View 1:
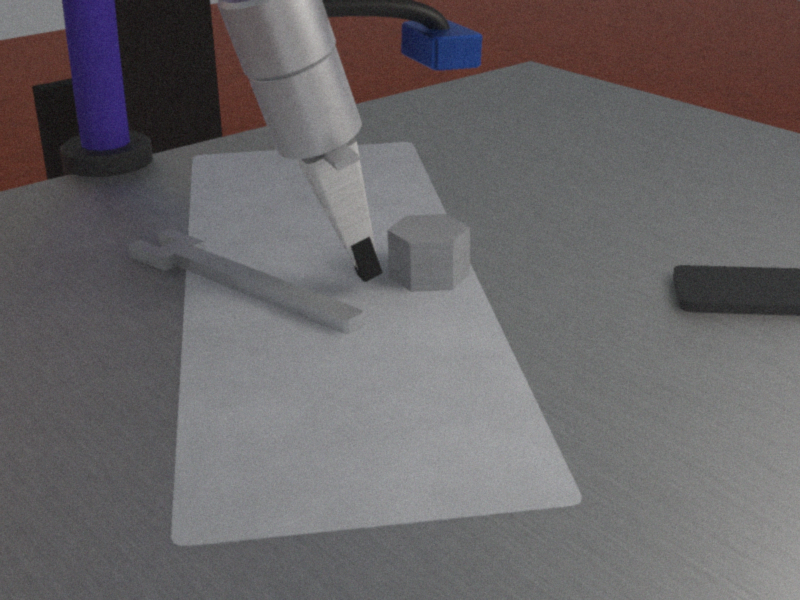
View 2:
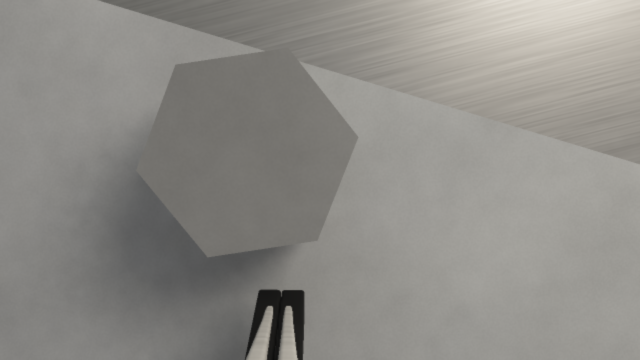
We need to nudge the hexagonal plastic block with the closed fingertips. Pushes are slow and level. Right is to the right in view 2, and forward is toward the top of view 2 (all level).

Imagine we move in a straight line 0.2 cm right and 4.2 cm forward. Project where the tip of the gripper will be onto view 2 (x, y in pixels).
(286, 188)

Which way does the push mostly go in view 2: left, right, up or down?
up

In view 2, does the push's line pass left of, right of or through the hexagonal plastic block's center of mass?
Right of it

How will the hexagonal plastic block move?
It slides, and turns counterclockwise by about 5° (seen from above).

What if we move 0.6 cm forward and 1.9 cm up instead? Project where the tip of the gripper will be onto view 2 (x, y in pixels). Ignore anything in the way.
(277, 312)

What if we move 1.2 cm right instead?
(317, 309)

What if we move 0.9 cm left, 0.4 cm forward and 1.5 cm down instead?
(260, 284)
